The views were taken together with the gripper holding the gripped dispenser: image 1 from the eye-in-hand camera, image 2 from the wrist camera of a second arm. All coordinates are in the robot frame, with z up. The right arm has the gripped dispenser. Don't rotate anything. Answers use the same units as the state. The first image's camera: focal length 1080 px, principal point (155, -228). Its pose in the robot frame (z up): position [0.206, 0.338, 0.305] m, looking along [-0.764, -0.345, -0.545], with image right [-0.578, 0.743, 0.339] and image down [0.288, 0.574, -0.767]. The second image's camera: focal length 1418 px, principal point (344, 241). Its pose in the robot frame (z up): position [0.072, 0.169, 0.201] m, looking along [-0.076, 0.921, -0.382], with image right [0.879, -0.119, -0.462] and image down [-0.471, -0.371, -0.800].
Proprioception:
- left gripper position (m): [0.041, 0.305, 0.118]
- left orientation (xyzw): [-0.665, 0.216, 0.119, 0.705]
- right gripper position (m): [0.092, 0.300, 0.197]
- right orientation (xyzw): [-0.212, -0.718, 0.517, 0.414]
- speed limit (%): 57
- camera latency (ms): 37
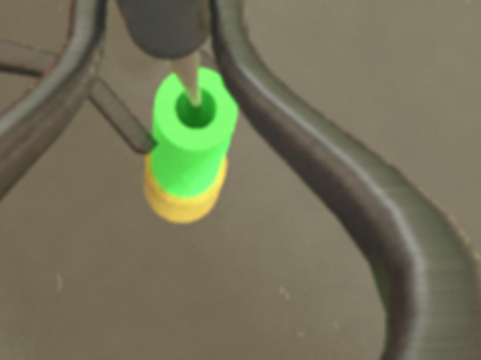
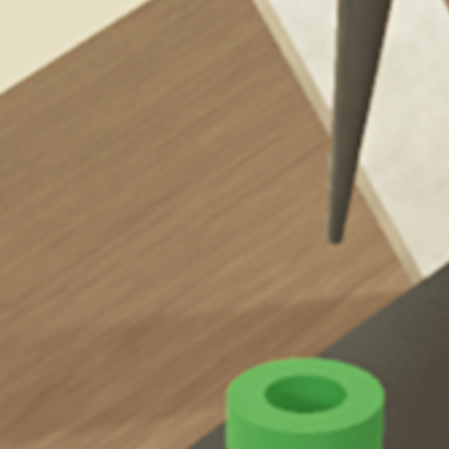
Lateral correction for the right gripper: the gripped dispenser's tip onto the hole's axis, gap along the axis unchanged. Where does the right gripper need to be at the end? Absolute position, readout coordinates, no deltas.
[0.089, 0.298, 0.199]
